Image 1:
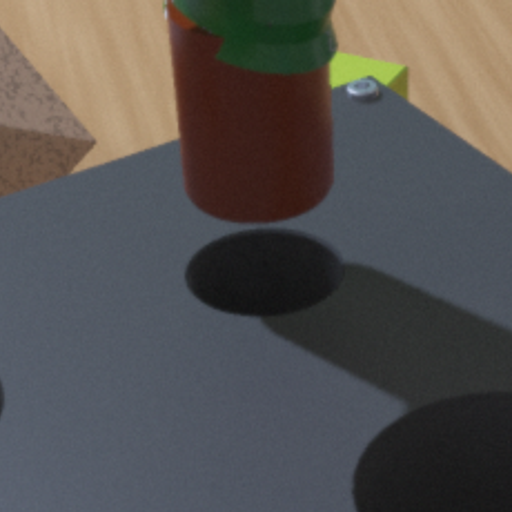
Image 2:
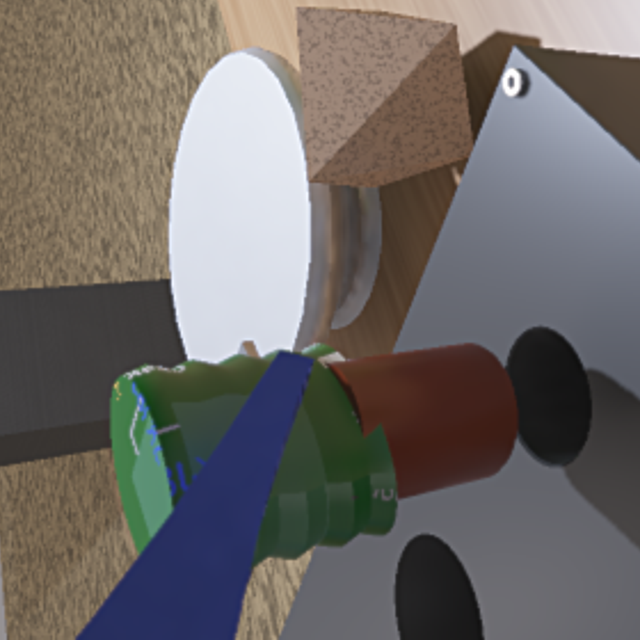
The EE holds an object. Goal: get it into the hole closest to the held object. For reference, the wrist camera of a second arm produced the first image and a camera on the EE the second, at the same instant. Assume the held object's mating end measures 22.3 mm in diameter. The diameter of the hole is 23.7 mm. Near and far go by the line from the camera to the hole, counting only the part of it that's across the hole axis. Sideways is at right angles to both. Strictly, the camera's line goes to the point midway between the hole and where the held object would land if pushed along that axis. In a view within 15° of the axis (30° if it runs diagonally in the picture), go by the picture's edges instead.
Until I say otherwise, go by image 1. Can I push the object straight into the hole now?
Yes. It's lined up and straight, so guide it straight in.
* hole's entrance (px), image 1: (265, 270)
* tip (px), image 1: (259, 186)
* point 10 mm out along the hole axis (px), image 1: (261, 214)
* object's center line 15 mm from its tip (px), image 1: (253, 93)
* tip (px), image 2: (479, 408)
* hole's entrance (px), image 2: (545, 395)
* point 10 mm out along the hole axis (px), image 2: (501, 404)
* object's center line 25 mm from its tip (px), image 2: (349, 433)
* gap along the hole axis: 14.8 mm
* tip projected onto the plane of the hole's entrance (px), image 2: (545, 395)
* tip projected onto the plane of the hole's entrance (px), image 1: (265, 270)

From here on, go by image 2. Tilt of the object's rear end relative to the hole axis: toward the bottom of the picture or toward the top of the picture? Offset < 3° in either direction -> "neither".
neither
